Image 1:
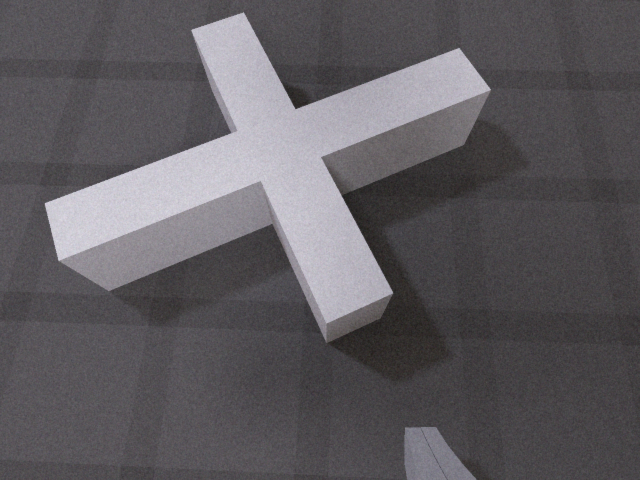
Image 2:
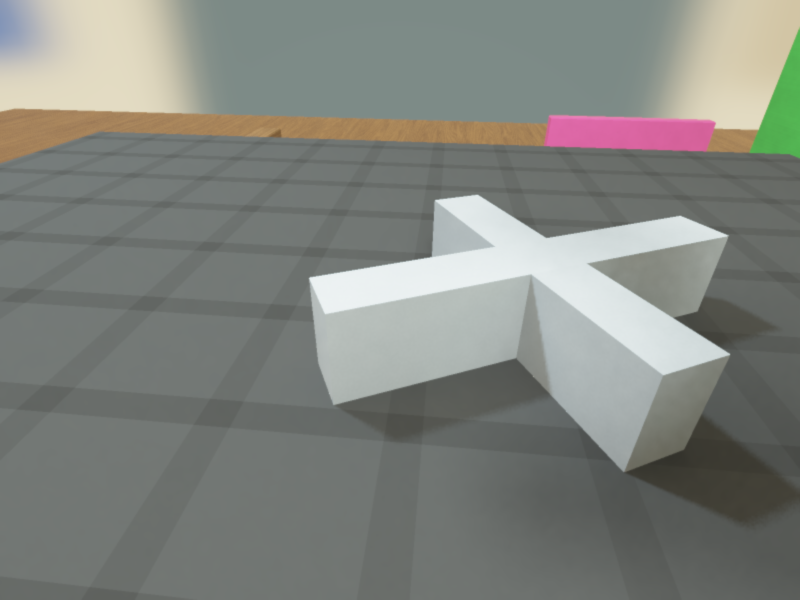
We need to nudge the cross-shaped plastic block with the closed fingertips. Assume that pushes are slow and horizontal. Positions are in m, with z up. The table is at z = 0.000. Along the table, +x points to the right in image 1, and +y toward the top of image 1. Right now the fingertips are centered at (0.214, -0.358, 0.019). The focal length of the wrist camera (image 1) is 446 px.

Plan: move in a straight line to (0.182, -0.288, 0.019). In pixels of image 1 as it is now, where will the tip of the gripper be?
(314, 228)

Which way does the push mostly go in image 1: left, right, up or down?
up

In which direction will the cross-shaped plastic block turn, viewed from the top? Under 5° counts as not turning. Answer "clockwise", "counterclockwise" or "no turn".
no turn

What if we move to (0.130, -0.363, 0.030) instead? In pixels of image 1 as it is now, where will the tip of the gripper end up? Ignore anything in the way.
(120, 462)

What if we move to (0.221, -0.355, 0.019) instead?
(444, 433)

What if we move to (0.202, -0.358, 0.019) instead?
(379, 442)
